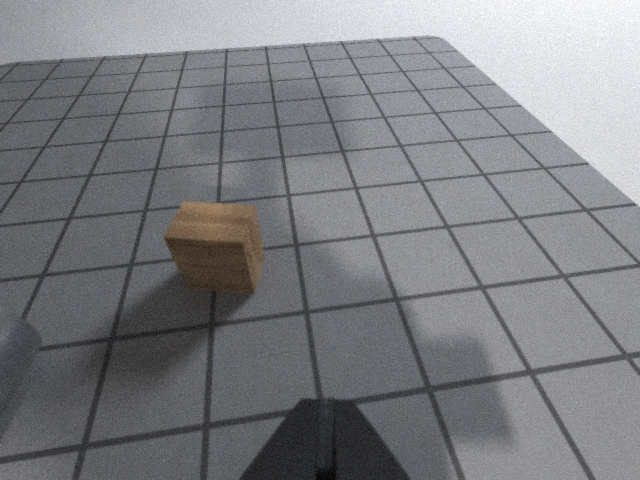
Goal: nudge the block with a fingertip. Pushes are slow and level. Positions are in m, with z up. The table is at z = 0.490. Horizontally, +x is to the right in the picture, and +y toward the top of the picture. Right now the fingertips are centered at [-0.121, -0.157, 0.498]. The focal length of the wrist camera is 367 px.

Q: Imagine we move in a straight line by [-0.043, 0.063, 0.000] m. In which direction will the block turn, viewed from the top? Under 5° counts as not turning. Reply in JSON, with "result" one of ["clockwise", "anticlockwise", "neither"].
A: {"result": "anticlockwise"}

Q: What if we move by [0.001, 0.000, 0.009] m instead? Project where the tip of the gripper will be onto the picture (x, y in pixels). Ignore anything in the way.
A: [330, 405]

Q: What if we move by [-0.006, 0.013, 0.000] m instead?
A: [307, 375]

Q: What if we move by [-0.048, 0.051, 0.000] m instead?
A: [203, 281]

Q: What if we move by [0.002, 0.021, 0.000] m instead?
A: [332, 351]

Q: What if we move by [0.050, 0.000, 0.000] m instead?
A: [492, 416]

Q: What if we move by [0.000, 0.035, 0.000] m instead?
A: [325, 316]
